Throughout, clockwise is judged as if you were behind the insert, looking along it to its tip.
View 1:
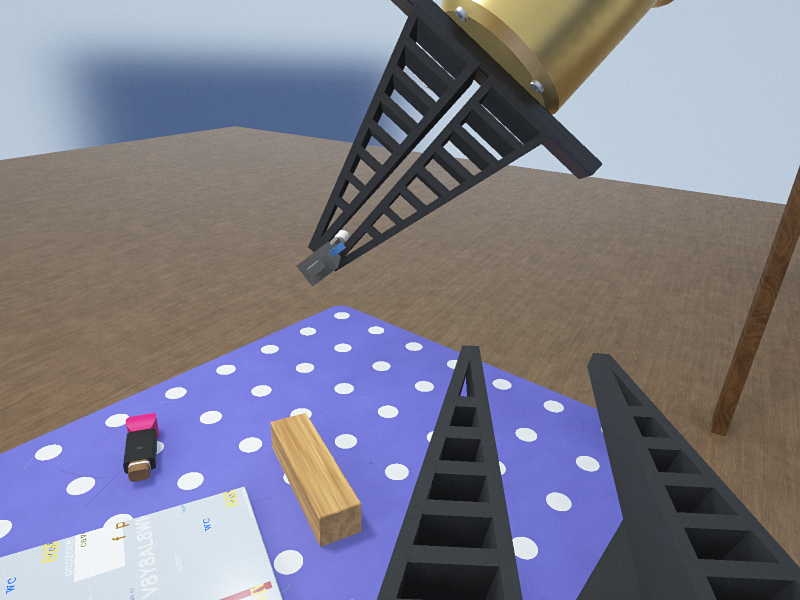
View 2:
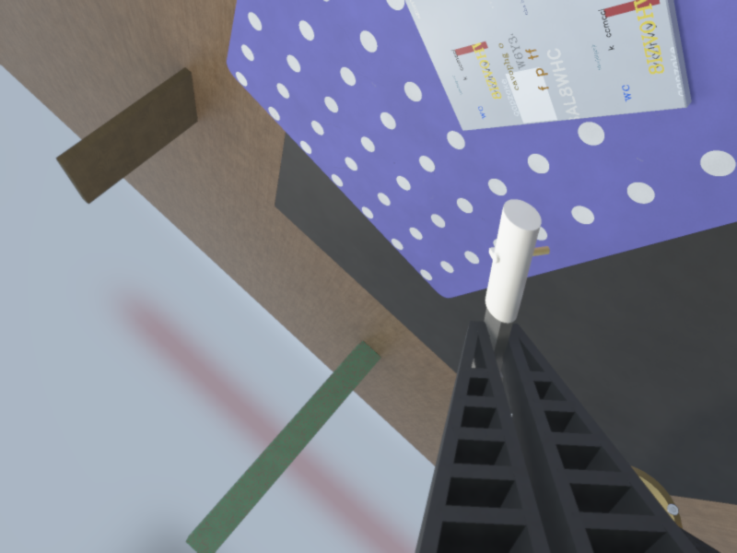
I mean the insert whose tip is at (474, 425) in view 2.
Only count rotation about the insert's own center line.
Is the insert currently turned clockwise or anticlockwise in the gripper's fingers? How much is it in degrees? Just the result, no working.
anticlockwise, 11°
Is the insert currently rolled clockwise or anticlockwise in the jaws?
anticlockwise
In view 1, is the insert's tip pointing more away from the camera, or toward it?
toward
